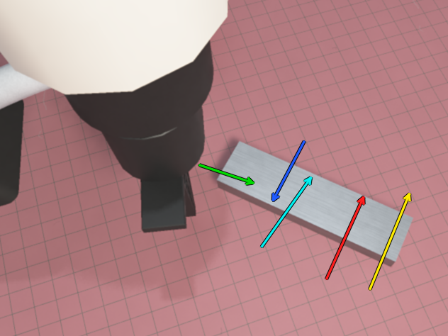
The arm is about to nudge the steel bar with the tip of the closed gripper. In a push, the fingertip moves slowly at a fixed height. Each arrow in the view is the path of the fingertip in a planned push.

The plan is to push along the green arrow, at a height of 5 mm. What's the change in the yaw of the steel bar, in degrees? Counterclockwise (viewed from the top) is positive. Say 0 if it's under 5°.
0

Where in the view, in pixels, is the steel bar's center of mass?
(312, 202)

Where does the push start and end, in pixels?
From (199, 165) to (252, 182)
